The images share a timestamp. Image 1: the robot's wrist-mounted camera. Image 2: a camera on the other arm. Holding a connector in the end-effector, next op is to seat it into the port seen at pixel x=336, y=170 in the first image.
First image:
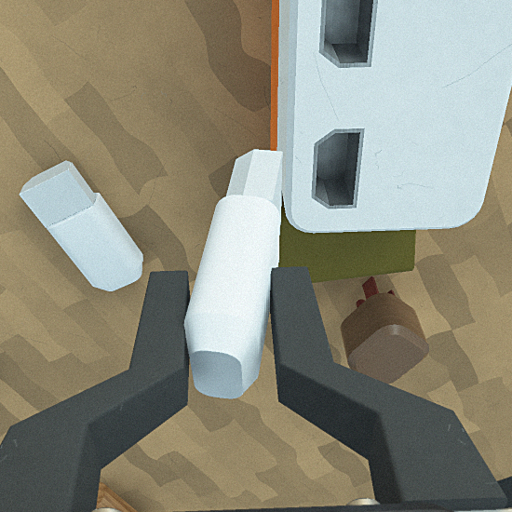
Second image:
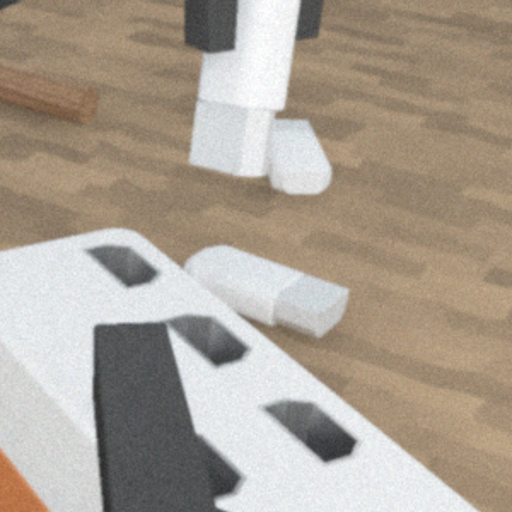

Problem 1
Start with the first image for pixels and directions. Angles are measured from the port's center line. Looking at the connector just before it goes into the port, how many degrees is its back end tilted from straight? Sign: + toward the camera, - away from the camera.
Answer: -11°

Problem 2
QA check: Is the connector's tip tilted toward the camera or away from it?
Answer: The tip is tilted 11° toward the camera.

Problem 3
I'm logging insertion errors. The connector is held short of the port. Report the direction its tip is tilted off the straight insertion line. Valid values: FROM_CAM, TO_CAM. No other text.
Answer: TO_CAM

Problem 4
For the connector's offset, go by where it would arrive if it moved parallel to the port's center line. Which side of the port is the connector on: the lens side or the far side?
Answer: the lens side

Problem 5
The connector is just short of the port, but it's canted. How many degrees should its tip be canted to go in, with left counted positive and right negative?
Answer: +14°

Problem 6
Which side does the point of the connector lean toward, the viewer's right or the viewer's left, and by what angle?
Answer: The viewer's right, 14°

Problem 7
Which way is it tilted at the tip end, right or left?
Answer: right

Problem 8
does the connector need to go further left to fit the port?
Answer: no

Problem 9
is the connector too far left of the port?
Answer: yes
